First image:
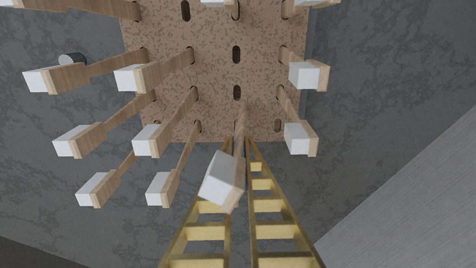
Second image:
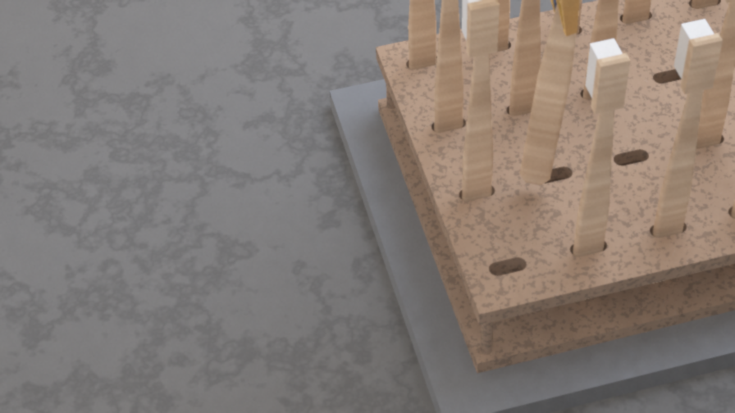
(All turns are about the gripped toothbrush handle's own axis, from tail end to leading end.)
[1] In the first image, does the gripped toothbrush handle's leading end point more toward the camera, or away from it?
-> away

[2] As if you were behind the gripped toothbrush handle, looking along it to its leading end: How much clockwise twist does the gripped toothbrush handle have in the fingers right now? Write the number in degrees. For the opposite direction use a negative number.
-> 28.0

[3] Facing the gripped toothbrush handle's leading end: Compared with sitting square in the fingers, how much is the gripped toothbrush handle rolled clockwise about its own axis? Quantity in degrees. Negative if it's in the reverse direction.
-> -28.0
